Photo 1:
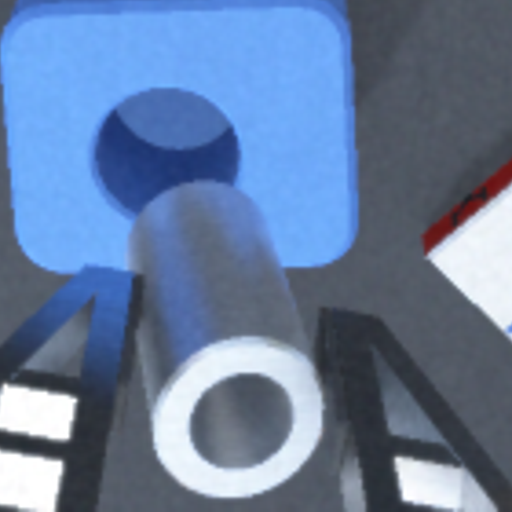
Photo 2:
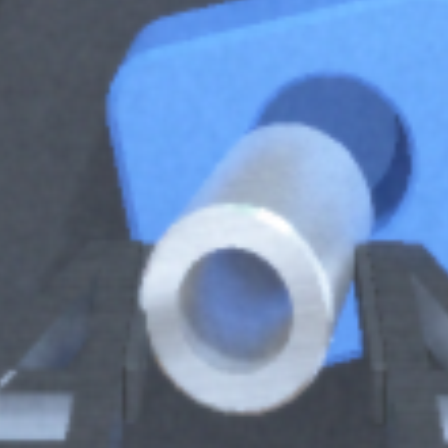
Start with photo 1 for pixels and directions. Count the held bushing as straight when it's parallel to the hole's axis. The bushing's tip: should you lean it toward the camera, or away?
toward
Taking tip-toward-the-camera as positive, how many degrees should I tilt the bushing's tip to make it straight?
2 degrees
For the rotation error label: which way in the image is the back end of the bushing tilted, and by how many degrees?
Right, 11°
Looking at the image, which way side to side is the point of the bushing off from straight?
Left
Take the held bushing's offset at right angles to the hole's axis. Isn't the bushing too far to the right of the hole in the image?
Yes
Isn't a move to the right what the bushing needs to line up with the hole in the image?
No
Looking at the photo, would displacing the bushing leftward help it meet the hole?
Yes
